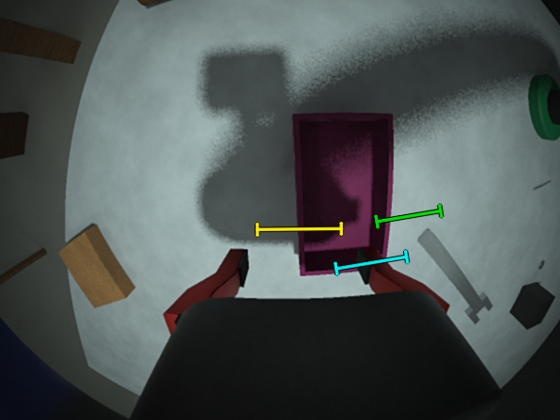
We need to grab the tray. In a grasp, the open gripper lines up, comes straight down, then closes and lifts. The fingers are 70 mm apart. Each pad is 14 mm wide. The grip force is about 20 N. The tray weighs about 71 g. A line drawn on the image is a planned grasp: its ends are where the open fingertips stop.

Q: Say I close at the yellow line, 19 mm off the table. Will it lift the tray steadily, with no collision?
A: Yes
